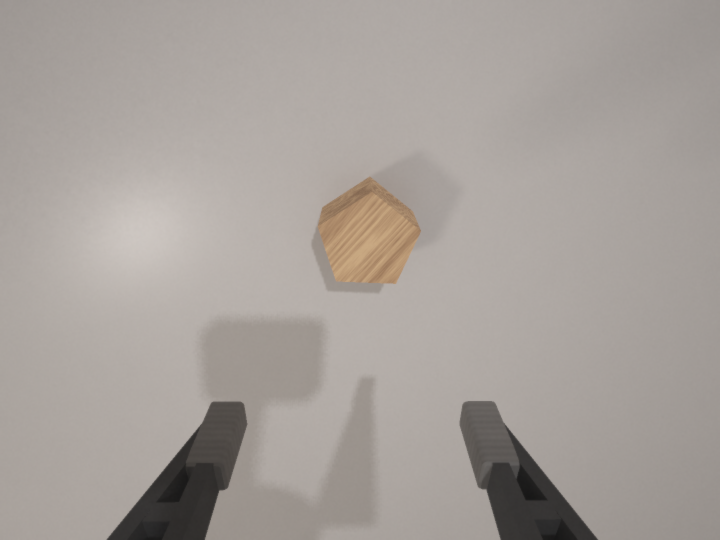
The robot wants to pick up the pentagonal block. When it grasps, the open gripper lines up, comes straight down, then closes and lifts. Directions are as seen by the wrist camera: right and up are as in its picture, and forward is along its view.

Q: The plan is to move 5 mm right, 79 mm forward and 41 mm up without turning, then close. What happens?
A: It's held firmly, and lifts cleanly.

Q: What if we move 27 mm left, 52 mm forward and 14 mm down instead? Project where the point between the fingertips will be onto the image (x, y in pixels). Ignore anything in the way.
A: (284, 400)

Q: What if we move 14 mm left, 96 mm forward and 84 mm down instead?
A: (327, 516)

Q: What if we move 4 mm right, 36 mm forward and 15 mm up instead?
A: (366, 329)

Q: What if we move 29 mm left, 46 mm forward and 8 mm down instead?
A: (275, 388)

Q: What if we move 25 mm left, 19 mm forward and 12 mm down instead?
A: (269, 430)

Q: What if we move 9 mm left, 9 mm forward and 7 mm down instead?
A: (320, 427)

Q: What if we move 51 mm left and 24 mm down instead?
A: (143, 509)

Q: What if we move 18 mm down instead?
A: (353, 488)
